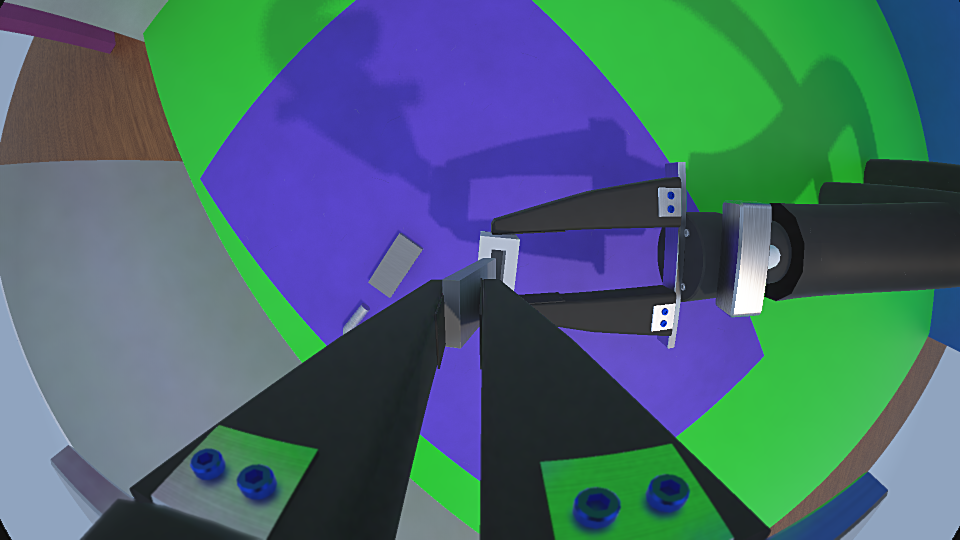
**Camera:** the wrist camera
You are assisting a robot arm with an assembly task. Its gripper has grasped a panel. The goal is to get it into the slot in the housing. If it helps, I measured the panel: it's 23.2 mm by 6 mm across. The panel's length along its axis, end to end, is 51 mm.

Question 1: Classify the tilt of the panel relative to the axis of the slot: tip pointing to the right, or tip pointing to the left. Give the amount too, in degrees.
15° right
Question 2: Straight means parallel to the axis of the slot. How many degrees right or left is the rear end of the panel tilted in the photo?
15° left.
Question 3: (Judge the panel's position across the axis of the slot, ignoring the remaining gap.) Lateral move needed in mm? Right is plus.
4.0 mm
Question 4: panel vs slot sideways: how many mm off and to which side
4.0 mm, left
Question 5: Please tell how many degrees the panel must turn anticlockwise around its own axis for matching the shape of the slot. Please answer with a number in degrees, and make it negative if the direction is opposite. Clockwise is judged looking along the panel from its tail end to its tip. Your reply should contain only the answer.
-6
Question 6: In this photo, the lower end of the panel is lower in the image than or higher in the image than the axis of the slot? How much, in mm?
0.4 mm higher
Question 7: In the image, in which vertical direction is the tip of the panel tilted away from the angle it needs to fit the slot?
Down
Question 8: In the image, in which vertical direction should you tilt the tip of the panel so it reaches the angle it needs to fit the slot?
Up
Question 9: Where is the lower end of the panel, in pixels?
(489, 282)
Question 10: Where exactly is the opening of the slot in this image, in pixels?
(496, 273)
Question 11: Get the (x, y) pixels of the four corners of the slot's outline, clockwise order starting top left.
(491, 249), (506, 250), (501, 296), (487, 295)
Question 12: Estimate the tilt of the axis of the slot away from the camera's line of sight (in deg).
14
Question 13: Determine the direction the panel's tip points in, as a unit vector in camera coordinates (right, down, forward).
[0.26, -0.15, 0.95]
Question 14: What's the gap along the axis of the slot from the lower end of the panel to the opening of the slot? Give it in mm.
Hard to tell when looking along the axis: roughly 6 to 25 mm. A side view would settle it.
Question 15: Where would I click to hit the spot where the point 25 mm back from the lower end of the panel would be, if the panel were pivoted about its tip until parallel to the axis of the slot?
(490, 298)
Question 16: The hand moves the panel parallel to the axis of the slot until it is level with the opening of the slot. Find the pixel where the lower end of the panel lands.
(488, 272)
